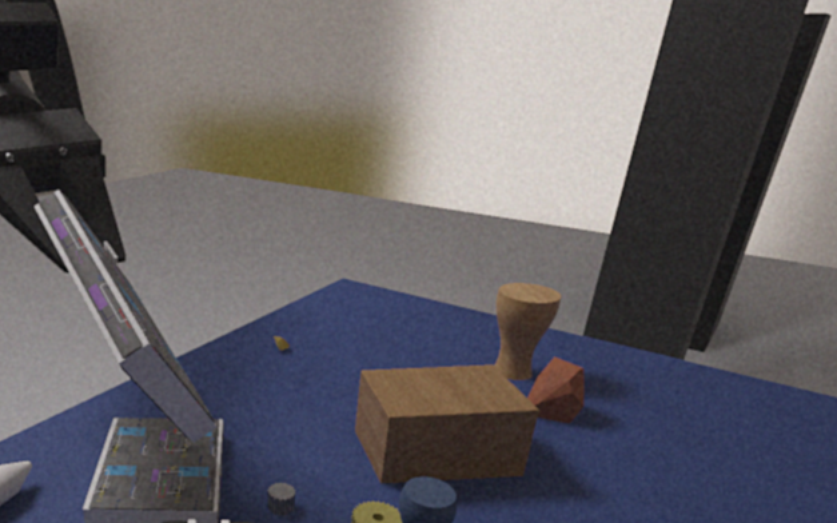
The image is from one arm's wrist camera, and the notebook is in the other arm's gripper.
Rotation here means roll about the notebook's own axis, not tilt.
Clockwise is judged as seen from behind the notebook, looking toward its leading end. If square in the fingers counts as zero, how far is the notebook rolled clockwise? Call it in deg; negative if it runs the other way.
30.0
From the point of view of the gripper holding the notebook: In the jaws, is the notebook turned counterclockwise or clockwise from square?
clockwise
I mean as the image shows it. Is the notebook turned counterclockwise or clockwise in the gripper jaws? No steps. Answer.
counterclockwise
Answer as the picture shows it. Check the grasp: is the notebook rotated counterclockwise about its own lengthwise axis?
yes
